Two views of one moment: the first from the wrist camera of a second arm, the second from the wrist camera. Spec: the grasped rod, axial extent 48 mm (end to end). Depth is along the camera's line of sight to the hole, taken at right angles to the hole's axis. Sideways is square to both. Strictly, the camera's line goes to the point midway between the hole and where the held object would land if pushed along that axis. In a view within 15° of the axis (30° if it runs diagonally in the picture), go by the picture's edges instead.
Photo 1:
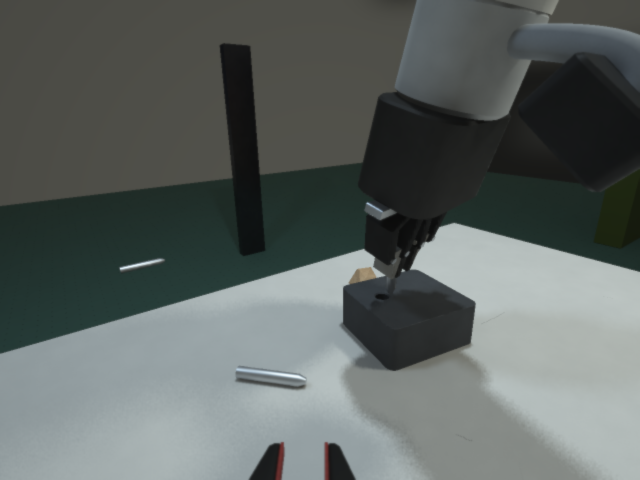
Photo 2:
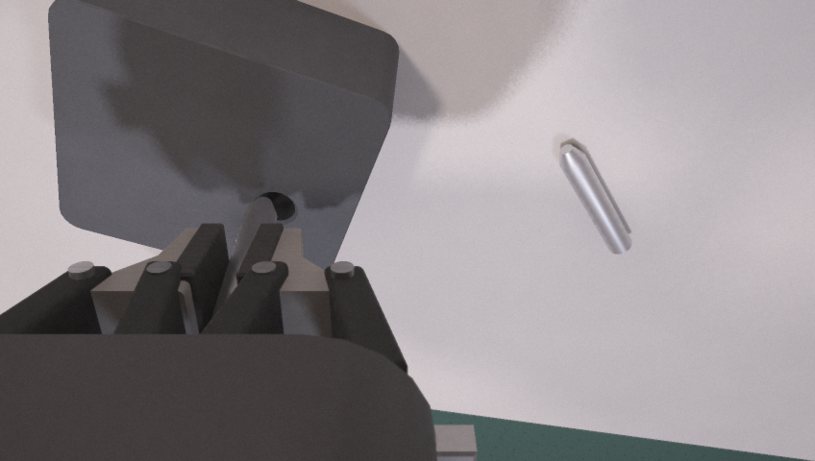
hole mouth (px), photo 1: (382, 295)
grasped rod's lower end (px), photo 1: (390, 292)
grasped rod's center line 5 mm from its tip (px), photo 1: (390, 286)
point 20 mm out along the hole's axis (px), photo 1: (382, 272)
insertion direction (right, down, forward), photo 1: [0.02, 0.95, 0.32]
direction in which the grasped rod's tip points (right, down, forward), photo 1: [0.01, 0.92, 0.39]
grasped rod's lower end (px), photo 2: (264, 202)
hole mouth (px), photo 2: (275, 208)
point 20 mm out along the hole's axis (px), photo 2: (259, 262)
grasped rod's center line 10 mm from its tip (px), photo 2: (257, 228)
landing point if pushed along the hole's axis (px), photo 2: (268, 189)
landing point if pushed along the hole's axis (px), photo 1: (389, 298)
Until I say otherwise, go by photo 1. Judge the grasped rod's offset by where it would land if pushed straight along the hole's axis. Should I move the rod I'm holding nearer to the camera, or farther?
I should move it farther.
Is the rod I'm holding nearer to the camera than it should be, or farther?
It's nearer than it should be.
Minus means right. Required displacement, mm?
6.1 mm
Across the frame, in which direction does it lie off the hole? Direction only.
right
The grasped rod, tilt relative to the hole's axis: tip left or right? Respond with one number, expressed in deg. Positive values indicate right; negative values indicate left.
-1
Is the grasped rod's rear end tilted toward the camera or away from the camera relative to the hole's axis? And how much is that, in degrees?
4° toward
